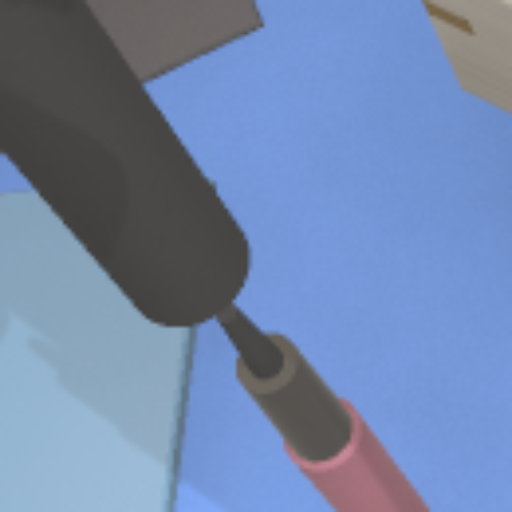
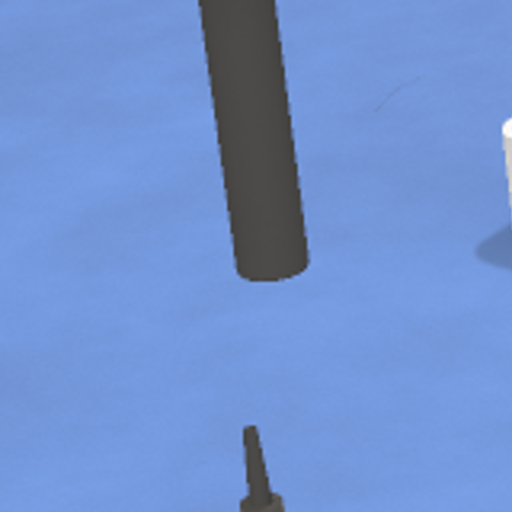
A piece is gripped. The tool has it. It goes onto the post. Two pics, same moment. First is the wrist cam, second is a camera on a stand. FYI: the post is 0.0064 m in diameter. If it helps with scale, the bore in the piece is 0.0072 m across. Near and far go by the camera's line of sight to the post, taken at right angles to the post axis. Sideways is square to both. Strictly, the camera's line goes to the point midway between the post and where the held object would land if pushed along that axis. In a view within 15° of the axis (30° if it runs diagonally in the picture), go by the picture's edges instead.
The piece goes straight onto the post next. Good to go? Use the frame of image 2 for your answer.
No. Shift the piece 6.1 mm to the left and 4.5 mm nearer to the camera. Then guide it straight on.
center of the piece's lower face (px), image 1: (189, 269)
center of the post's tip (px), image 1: (226, 312)
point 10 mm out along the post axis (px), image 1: (184, 259)
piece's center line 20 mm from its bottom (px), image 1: (88, 138)
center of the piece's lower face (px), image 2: (273, 268)
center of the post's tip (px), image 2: (249, 429)
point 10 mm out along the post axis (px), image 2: (239, 359)
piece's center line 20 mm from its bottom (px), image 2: (253, 121)
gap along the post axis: 19.8 mm
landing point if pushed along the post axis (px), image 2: (293, 407)
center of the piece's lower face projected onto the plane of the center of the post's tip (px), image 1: (274, 375)
